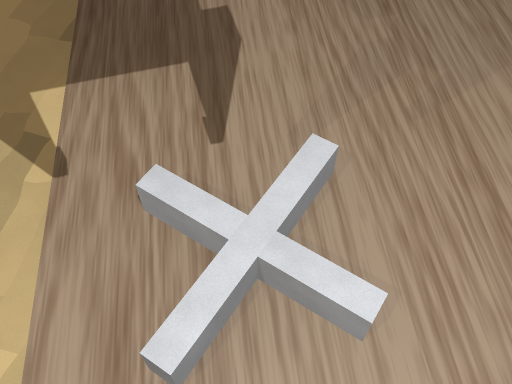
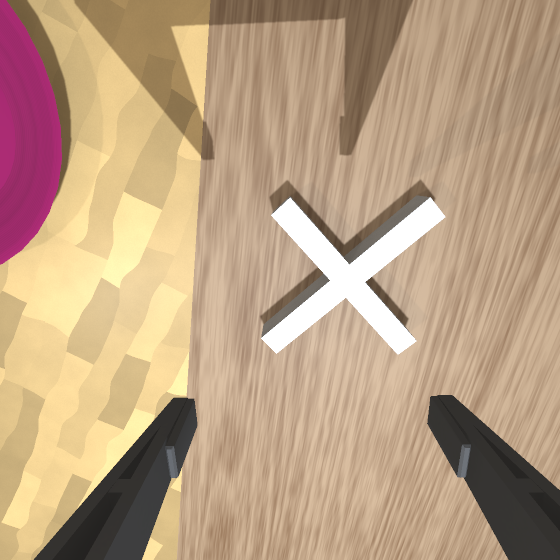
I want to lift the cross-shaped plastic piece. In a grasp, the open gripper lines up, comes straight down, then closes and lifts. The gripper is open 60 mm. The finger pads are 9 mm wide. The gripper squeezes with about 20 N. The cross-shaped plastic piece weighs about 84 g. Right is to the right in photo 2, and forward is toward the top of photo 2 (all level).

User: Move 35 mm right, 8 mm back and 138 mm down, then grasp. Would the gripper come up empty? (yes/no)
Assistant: no
